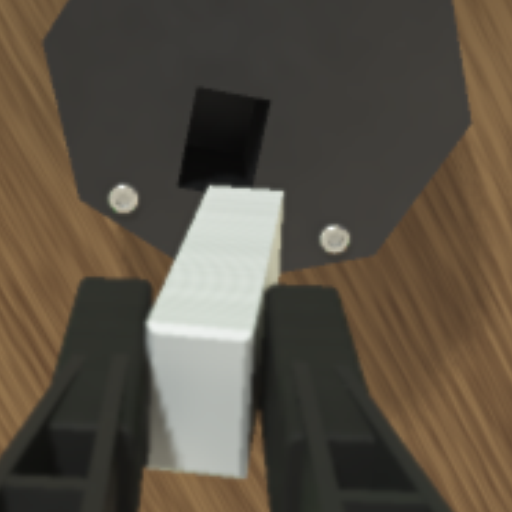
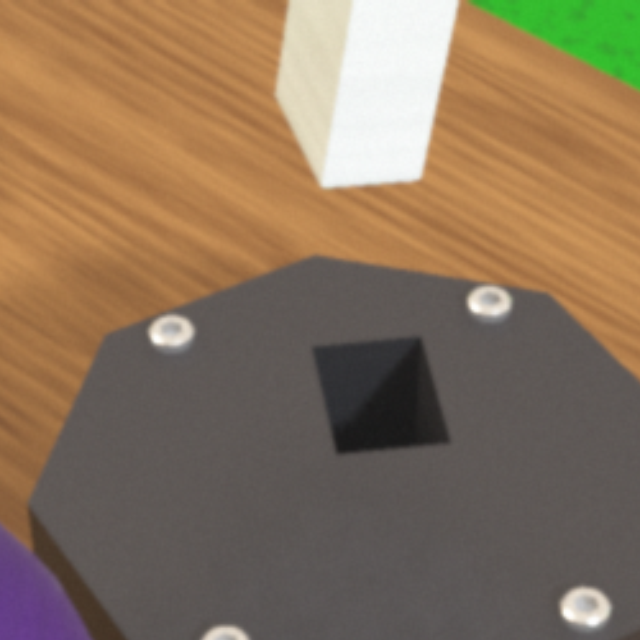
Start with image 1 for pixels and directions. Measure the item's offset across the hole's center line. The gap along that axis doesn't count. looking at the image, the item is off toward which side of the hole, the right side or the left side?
the right side
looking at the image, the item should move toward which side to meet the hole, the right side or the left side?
the left side
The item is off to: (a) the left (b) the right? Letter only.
b
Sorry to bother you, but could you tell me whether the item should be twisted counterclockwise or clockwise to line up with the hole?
Clockwise
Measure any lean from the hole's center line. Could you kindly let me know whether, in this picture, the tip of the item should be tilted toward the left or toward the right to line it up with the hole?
The tip should be tilted toward the left.
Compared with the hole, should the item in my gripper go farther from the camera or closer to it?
It should go closer to the camera.
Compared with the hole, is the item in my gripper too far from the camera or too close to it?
It's too far from the camera.
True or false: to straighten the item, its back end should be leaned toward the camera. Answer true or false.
false
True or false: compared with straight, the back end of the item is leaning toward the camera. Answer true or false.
true
